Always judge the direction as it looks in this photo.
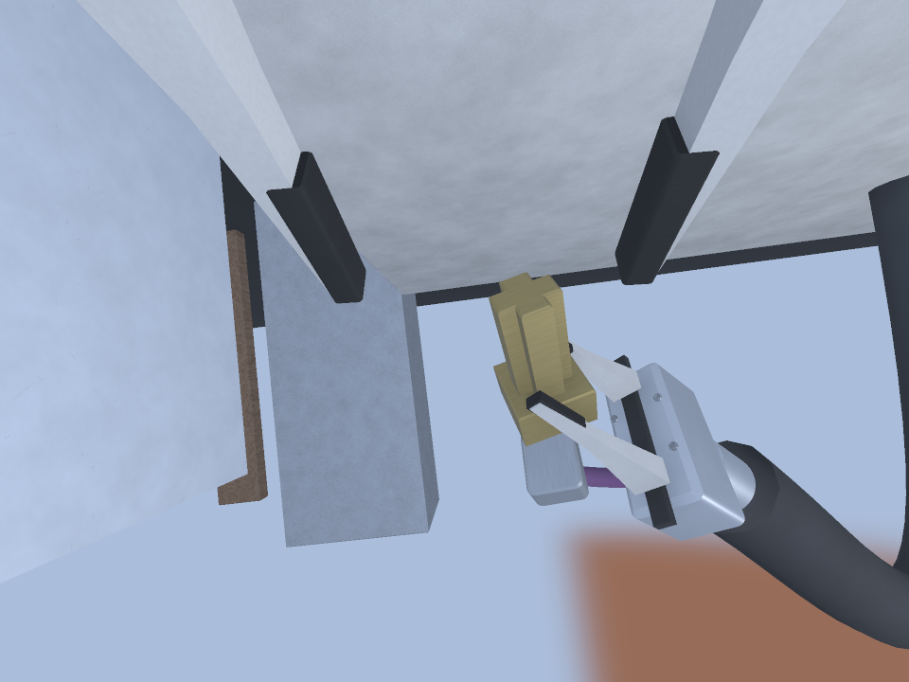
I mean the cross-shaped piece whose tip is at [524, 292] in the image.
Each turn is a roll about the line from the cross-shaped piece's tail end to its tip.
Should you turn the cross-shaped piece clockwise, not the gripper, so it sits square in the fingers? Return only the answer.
Yes
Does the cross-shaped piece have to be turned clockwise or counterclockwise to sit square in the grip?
Clockwise
